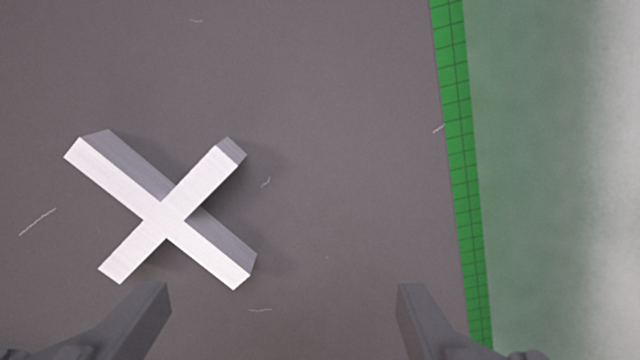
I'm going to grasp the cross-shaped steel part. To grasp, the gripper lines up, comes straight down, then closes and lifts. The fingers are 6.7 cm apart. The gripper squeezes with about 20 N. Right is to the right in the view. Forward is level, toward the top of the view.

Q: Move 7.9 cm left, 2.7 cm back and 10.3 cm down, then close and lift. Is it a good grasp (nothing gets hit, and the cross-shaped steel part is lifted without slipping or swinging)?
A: Yes

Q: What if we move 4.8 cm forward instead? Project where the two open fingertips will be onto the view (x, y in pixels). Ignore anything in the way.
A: (137, 135) and (412, 138)
